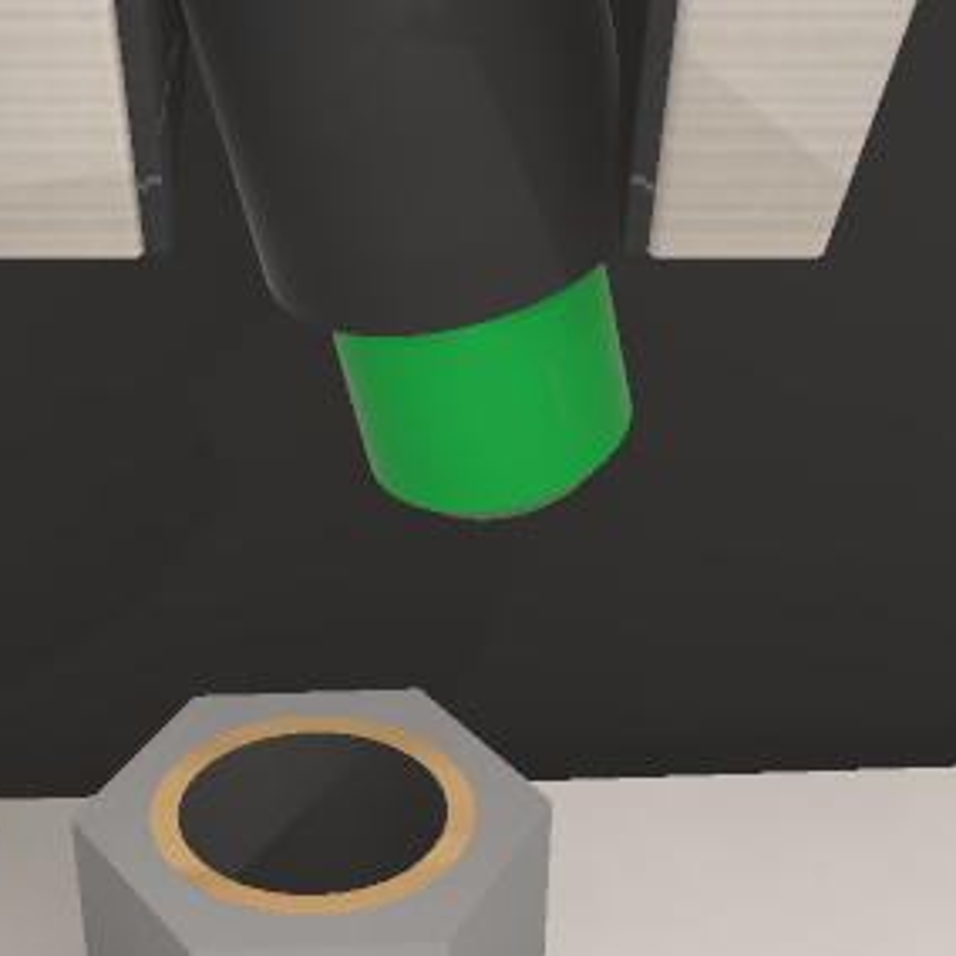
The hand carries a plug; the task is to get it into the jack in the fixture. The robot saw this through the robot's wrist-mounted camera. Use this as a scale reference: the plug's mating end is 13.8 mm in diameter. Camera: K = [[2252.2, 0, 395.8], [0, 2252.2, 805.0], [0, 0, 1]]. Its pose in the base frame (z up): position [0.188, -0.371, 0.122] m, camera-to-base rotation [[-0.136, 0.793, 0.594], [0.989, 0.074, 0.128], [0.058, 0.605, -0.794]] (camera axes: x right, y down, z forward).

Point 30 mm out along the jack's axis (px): [297, 280]
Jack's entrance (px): [313, 810]
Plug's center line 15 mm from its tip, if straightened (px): [515, 187]
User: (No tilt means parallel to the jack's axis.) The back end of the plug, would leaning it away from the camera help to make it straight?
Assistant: Yes
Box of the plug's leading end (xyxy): [417, 408, 597, 519]
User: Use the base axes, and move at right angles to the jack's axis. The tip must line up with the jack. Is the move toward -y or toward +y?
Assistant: -y
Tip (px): [506, 462]
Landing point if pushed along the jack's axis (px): [498, 701]
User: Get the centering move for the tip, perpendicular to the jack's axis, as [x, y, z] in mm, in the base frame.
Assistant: [1.5, -10.7, 9.6]
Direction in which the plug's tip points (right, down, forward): [0.23, 0.71, 0.67]
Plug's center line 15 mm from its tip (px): [446, 209]
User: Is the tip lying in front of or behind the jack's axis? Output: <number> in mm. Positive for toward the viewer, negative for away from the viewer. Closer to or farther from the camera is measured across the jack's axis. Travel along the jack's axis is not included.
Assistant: -10
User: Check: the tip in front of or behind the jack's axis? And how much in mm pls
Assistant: Behind, 10 mm
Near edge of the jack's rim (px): [307, 896]
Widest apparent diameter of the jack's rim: 269 px
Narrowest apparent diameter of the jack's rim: 163 px
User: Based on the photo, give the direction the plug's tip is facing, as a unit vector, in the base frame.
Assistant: [0.93, 0.36, -0.09]
